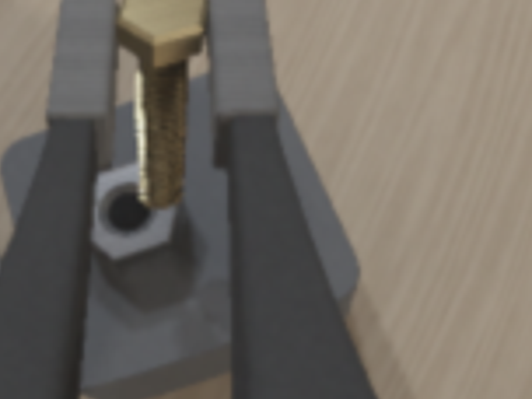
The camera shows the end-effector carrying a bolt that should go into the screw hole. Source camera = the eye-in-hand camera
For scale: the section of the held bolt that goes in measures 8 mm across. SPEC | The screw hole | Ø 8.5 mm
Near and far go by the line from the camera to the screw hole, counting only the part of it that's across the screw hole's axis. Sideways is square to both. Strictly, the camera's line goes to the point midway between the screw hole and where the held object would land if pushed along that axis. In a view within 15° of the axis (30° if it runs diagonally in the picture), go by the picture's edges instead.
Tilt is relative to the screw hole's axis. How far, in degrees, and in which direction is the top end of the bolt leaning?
13° to the right
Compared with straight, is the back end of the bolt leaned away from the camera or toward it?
Away from the camera
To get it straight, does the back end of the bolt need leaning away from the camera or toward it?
Toward the camera
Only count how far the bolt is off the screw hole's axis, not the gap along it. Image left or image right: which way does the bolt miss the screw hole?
Image right
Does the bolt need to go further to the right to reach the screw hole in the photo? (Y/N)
N
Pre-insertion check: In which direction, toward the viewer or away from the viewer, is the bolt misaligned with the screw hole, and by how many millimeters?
Toward the viewer, 4 mm
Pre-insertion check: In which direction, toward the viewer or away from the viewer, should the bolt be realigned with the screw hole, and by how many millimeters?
Away from the viewer, 4 mm
